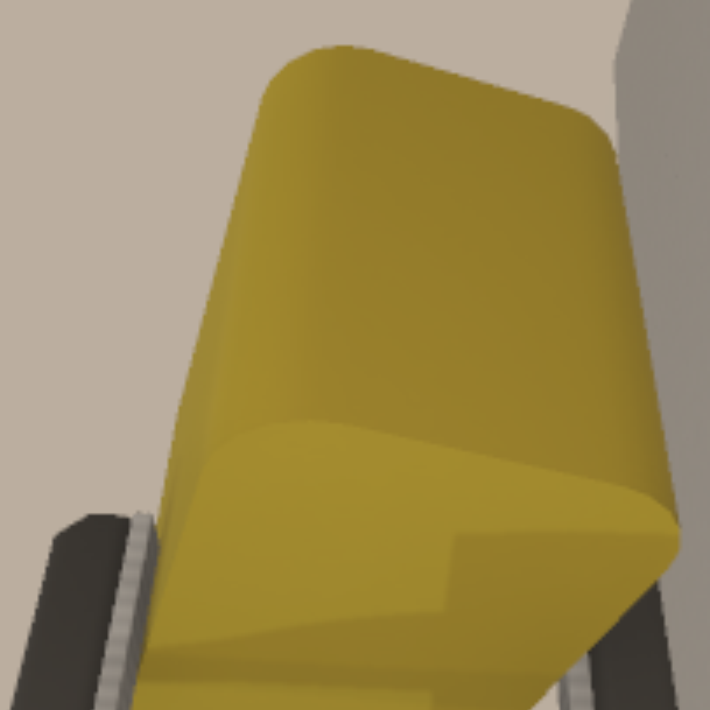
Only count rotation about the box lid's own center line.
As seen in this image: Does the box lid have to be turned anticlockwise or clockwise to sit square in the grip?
anticlockwise
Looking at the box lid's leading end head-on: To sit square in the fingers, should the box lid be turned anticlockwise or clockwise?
clockwise
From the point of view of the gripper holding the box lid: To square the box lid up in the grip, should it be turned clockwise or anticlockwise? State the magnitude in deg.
16 degrees anticlockwise
